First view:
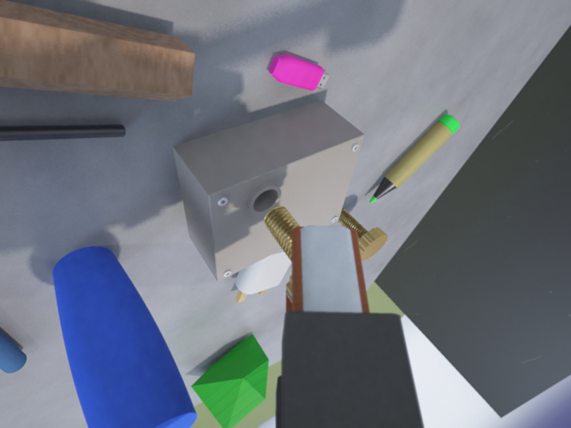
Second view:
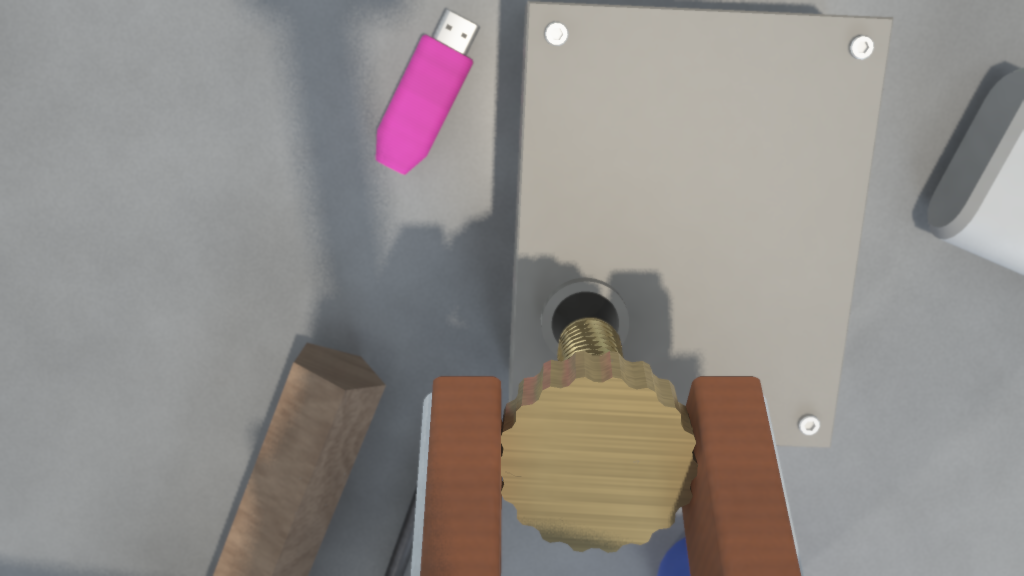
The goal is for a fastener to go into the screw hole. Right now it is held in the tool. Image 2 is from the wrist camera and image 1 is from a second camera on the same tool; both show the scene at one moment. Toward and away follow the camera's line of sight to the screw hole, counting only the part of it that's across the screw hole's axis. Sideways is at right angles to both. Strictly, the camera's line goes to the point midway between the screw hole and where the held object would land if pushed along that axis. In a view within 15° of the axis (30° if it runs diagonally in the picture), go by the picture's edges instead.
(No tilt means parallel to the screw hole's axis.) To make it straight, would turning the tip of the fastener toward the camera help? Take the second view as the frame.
No

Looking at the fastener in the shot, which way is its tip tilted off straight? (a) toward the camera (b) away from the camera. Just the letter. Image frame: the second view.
a

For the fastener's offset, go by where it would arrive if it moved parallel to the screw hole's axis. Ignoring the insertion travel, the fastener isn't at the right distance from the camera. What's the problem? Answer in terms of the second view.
It's too far from the camera.

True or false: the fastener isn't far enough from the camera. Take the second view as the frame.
False

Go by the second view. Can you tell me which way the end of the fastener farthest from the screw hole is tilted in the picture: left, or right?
Left

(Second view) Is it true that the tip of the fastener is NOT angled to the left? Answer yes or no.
yes
